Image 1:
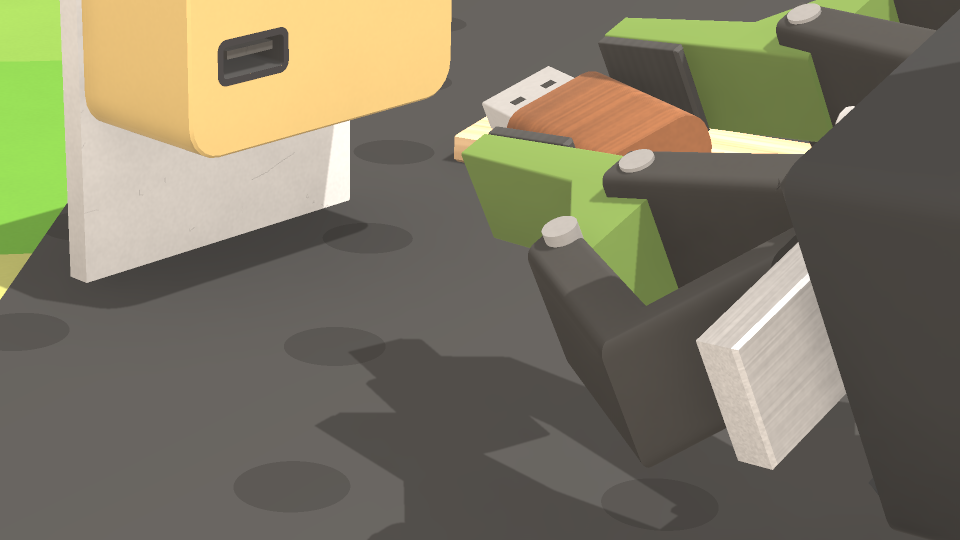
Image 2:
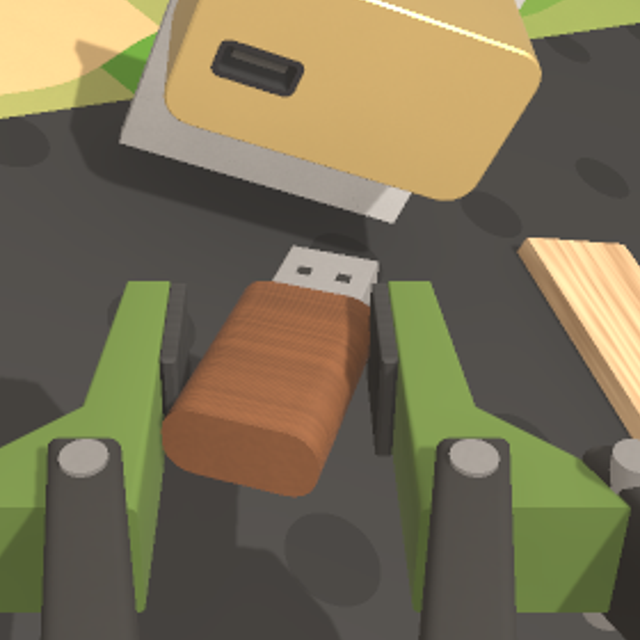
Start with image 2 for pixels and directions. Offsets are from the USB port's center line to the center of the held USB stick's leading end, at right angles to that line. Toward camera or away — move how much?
2.9 mm toward the camera.

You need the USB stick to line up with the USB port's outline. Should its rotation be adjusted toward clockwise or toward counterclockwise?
It should be adjusted toward clockwise.

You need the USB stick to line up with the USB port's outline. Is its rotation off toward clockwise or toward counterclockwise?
It's off toward counterclockwise.

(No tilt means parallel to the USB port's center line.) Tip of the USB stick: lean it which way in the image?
Left

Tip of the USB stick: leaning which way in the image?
Right

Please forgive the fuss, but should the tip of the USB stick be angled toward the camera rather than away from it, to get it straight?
Yes

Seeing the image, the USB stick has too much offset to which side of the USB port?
The right

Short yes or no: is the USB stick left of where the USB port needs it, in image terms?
No
